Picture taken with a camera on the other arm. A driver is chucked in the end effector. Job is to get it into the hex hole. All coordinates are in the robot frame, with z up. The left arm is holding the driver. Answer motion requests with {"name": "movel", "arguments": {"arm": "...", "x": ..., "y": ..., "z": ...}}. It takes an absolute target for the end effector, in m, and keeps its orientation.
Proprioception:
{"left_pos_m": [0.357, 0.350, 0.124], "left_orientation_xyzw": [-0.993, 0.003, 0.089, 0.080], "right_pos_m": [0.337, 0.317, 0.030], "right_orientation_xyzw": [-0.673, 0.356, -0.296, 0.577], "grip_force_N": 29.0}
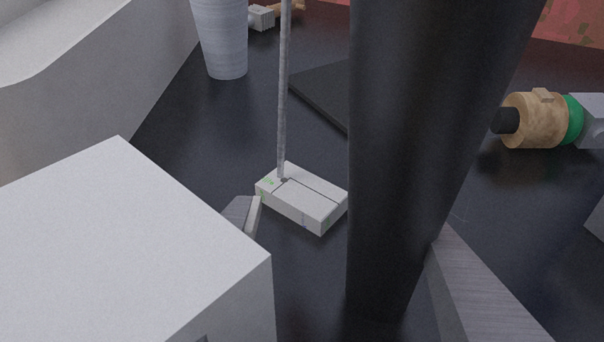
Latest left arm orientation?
[-0.993, 0.003, 0.089, 0.080]

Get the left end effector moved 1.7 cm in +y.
{"name": "movel", "arguments": {"arm": "left", "x": 0.357, "y": 0.367, "z": 0.124}}

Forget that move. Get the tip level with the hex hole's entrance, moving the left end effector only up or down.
{"name": "movel", "arguments": {"arm": "left", "x": 0.357, "y": 0.350, "z": 0.122}}
